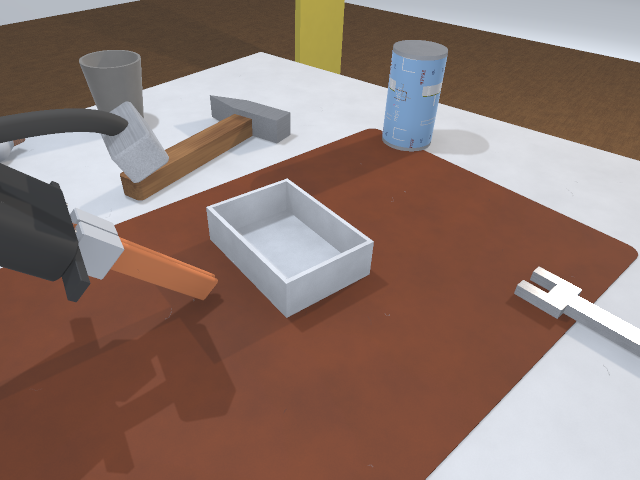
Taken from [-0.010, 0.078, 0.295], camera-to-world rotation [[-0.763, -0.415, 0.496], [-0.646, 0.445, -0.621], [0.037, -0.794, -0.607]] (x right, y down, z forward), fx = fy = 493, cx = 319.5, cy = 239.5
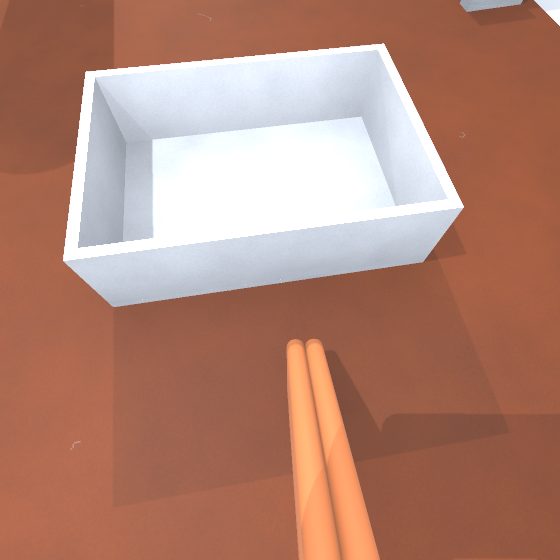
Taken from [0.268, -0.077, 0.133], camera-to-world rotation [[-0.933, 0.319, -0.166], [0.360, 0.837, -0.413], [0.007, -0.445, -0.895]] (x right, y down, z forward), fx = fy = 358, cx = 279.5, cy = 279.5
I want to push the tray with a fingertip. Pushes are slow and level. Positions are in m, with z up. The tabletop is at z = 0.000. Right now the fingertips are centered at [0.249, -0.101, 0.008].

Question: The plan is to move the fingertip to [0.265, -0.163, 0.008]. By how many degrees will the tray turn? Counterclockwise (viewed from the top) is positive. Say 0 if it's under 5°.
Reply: -18

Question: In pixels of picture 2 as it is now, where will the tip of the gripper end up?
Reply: [211, 236]

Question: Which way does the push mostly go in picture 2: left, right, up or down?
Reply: up
